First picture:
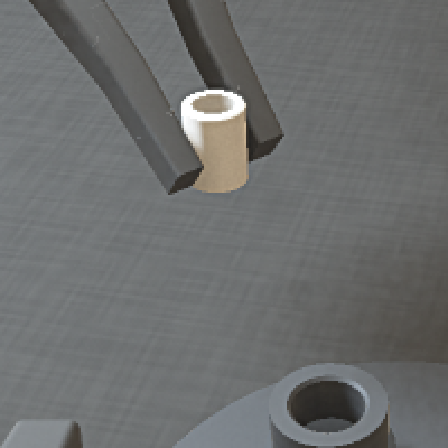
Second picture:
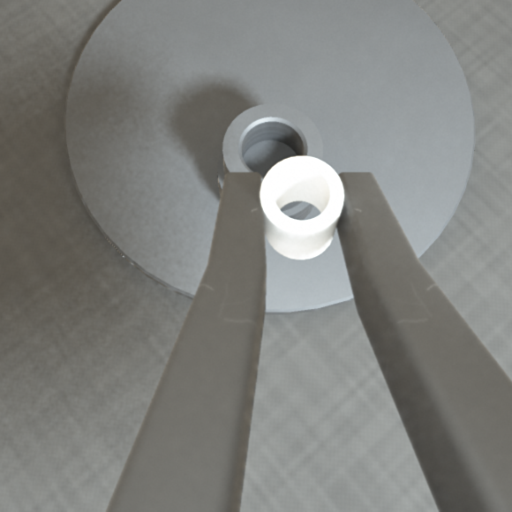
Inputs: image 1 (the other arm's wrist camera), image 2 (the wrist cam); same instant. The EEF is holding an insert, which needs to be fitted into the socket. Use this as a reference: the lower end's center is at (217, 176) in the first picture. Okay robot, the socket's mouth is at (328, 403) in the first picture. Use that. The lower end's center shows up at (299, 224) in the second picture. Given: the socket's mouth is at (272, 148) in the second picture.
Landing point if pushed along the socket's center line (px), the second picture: (284, 276)
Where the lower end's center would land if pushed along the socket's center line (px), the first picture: (236, 328)
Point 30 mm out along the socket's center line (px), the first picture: (323, 303)
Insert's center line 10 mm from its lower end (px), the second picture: (300, 207)
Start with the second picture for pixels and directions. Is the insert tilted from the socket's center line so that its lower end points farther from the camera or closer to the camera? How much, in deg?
1° farther
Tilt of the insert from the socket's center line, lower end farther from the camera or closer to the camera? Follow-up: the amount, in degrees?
1° farther
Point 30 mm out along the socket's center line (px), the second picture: (279, 95)
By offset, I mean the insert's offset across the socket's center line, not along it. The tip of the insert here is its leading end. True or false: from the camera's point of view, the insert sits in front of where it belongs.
True
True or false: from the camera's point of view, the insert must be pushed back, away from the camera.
True
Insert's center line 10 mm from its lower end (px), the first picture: (215, 136)
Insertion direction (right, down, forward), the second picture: [0.00, 0.38, 0.93]
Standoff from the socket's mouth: 44.6 mm
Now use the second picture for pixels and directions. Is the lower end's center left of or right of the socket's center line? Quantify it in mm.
8.9 mm right
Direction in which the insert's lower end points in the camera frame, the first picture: [-0.02, 0.74, 0.68]
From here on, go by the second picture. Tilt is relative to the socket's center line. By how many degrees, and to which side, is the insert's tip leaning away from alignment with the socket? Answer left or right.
3 degrees, right
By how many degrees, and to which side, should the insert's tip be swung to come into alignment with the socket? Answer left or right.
3 degrees, left
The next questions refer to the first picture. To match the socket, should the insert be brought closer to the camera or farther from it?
Closer
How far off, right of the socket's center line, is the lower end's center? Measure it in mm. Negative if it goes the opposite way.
-20.8
